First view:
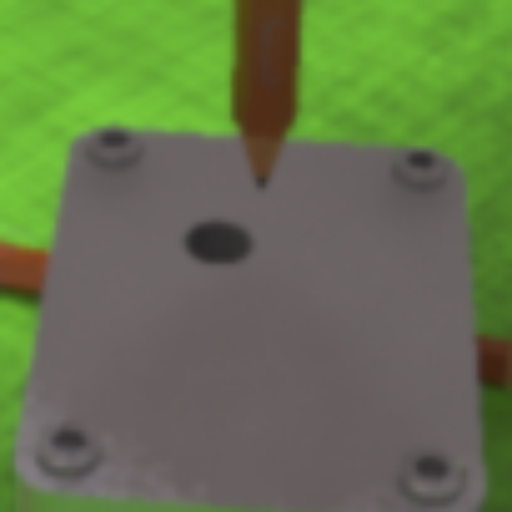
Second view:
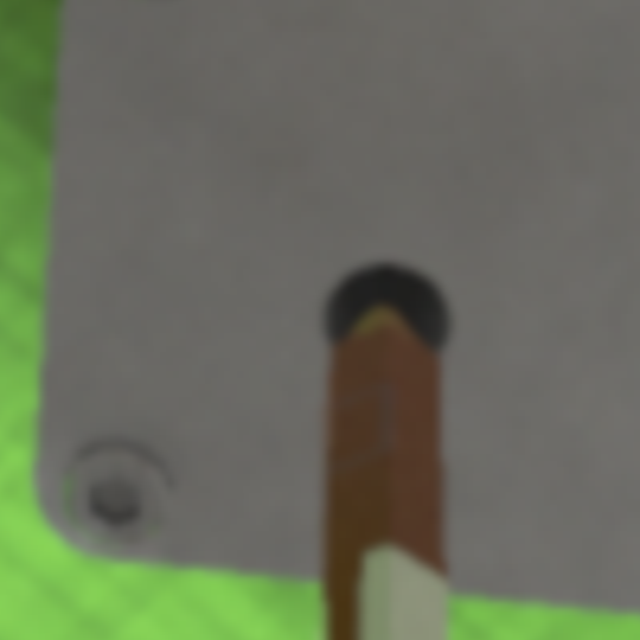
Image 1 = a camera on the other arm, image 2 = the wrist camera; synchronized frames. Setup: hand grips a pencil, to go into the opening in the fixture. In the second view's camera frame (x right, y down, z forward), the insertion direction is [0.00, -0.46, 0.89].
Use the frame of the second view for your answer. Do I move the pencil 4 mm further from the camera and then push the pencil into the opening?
Yes. It's already straight, so go ahead.
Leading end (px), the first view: (261, 188)
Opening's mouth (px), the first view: (218, 242)
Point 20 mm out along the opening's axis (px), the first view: (227, 97)
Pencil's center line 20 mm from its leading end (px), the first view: (267, 40)
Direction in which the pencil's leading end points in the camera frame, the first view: [0.00, 0.77, 0.64]
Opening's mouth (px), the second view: (386, 321)
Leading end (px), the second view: (382, 307)
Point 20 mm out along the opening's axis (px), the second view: (376, 465)
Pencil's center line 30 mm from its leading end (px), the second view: (382, 556)
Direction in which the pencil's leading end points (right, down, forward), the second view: [-0.03, -0.49, 0.87]
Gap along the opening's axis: 8 mm
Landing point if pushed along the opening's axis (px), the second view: (386, 256)
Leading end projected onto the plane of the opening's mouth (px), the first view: (257, 242)

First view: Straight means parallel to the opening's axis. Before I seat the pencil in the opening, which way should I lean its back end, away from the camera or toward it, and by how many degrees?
Away from the camera, by 2 degrees.

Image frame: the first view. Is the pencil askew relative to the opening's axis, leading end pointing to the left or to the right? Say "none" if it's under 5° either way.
none

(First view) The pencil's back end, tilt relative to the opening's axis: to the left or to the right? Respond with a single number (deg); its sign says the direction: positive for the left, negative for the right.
2

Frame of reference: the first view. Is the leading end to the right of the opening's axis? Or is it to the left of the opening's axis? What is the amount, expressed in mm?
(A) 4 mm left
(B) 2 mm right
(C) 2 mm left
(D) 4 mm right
D
